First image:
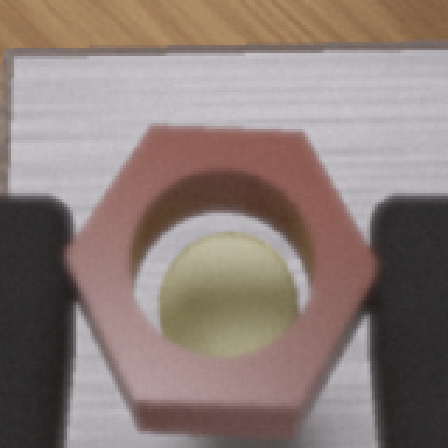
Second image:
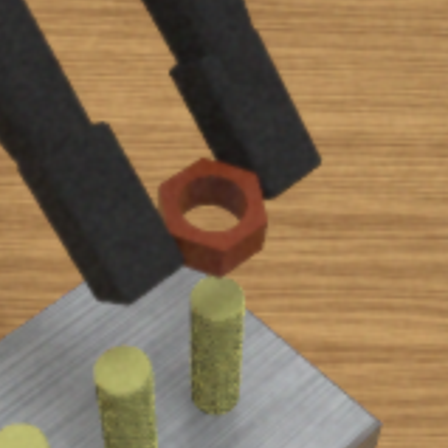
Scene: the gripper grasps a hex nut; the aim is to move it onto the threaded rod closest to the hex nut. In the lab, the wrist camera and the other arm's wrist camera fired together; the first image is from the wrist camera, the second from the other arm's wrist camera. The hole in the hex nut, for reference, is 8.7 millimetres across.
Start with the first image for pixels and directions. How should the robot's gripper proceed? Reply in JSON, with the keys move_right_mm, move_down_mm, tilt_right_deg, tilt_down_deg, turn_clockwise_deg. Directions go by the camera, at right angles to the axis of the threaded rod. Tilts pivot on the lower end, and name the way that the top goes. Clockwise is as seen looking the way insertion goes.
{"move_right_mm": 0.0, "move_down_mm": -1.8, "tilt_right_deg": -1, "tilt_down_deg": 6, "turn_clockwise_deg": 0}
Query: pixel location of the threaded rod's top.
[228, 303]
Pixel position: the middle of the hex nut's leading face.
[221, 300]
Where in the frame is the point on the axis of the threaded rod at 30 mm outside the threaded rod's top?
[211, 193]
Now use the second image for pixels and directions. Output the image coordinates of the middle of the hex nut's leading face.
[209, 232]
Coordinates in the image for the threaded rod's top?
[217, 296]
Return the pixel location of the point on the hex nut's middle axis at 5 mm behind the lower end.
[212, 211]
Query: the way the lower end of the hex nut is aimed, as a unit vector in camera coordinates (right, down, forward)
[-0.10, 0.52, 0.85]
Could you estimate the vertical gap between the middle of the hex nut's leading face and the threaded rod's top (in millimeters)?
13 mm
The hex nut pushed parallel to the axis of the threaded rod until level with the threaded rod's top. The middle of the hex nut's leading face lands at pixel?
[209, 289]
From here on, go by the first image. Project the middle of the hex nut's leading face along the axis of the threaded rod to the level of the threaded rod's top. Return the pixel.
[228, 337]
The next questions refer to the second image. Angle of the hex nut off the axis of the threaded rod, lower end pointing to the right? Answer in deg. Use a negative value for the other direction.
-3
